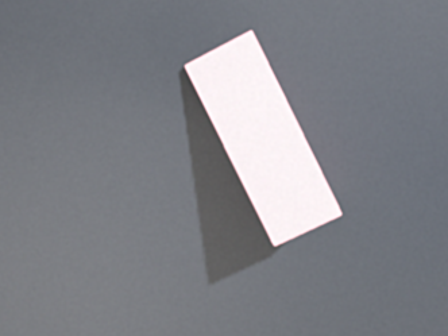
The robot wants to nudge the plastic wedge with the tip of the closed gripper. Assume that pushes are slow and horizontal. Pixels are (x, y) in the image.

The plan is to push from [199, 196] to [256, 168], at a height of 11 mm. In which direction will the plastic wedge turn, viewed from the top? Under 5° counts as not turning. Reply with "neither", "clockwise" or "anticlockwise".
neither

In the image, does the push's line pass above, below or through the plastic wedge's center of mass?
Through it

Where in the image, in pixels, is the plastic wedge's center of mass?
[273, 159]
